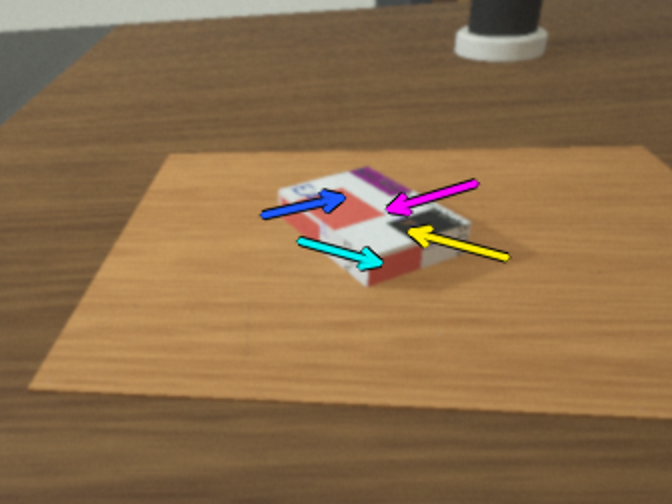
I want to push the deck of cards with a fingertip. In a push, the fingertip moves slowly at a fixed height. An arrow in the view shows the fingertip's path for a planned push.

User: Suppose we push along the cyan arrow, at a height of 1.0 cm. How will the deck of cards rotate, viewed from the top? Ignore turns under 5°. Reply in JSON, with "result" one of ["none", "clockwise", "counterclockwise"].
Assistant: {"result": "counterclockwise"}

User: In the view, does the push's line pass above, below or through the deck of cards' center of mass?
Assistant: Below it

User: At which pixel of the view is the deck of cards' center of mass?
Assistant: (367, 219)
